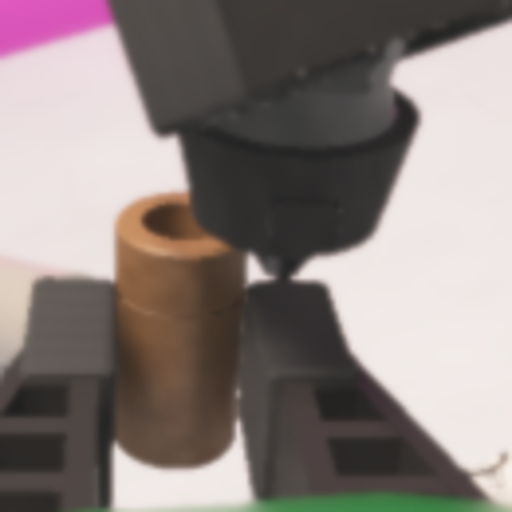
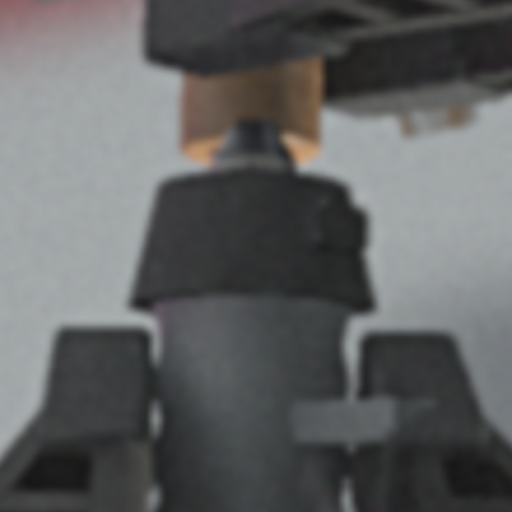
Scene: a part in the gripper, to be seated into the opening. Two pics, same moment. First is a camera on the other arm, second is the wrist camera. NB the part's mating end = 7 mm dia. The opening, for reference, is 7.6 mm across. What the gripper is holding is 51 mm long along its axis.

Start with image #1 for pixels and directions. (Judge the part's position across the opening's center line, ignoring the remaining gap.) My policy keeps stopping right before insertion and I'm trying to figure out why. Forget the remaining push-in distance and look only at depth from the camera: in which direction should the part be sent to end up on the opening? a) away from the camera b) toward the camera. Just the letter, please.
a

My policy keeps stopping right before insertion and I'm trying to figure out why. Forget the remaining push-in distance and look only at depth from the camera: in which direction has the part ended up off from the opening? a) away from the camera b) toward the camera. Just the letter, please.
b

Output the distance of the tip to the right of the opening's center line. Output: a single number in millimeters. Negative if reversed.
9

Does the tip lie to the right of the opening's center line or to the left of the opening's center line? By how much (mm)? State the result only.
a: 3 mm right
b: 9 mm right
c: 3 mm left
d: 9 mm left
b

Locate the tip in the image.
[280, 270]

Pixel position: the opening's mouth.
[183, 220]

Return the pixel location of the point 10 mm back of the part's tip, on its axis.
[289, 162]

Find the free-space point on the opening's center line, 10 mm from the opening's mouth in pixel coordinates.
[187, 118]

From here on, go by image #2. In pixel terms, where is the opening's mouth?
[249, 154]

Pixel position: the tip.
[254, 122]

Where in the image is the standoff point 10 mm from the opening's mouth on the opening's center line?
[248, 267]

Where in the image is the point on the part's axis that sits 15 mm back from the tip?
[252, 309]

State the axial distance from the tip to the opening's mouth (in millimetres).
0

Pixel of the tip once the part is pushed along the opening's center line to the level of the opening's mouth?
[254, 120]

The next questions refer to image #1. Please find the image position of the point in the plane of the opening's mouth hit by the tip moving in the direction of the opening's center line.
[280, 271]

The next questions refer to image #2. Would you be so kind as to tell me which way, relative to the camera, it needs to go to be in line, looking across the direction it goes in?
Away from the camera

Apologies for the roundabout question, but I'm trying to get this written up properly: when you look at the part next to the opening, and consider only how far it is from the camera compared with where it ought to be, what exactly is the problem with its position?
It's too close to the camera
